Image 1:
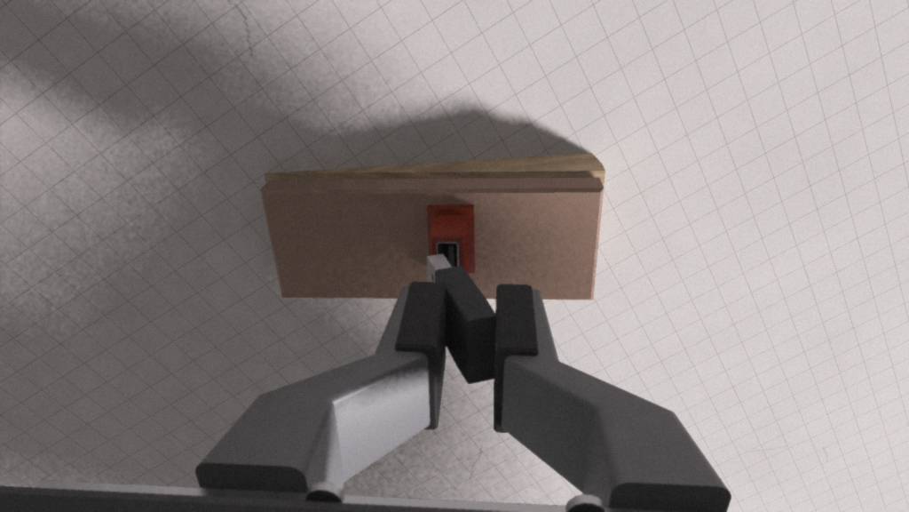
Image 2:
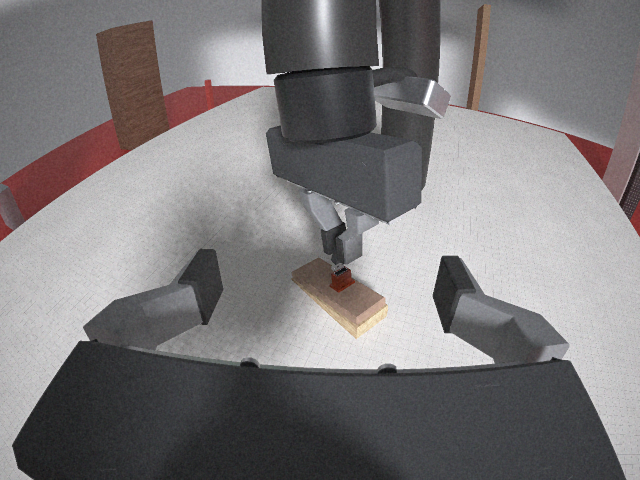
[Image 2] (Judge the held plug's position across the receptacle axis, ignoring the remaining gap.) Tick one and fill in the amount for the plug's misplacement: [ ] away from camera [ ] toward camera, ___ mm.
Away from camera, 1.6 mm

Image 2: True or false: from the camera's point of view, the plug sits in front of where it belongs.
False

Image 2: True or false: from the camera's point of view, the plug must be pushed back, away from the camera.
False

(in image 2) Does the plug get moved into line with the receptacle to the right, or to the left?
right

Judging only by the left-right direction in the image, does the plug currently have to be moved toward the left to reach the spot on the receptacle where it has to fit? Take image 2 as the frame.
No

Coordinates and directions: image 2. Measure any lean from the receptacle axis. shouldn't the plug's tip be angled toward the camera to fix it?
yes

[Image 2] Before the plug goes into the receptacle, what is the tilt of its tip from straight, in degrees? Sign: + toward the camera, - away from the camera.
-16°

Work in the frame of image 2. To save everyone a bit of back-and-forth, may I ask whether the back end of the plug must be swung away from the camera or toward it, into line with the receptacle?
Away

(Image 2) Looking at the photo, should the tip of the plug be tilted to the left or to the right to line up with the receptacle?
To the right.

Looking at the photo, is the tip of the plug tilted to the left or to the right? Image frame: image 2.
To the left.

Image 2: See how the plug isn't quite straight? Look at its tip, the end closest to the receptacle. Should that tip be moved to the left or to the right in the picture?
Right
